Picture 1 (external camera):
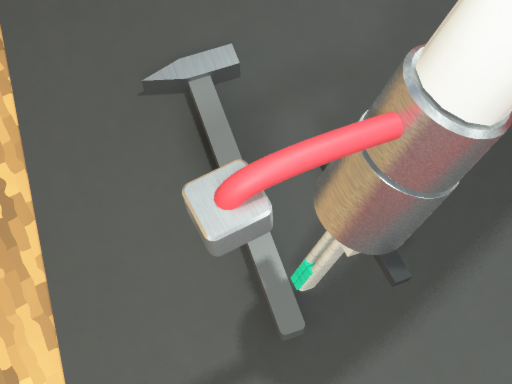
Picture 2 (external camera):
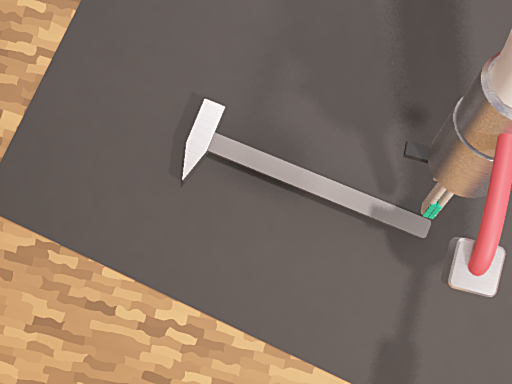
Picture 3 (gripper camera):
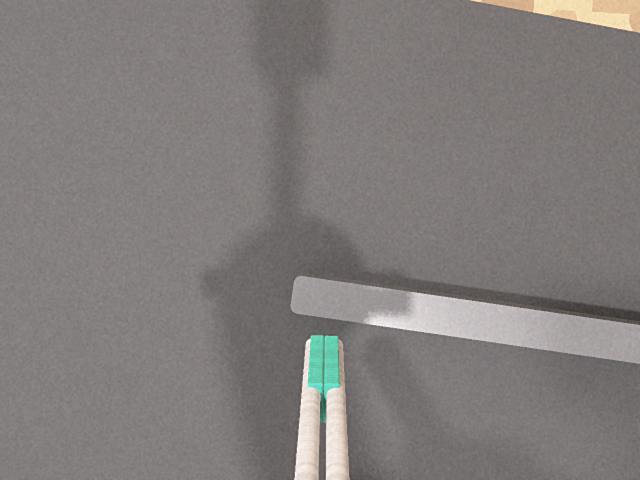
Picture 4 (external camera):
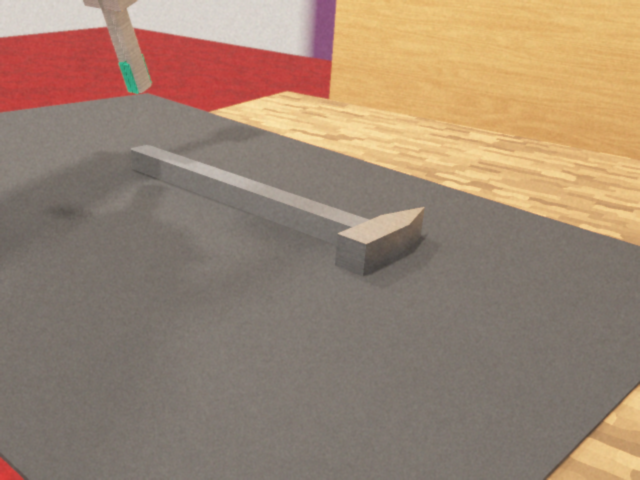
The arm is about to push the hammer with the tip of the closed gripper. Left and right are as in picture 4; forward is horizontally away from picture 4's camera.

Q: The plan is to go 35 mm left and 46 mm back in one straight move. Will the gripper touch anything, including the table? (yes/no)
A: no
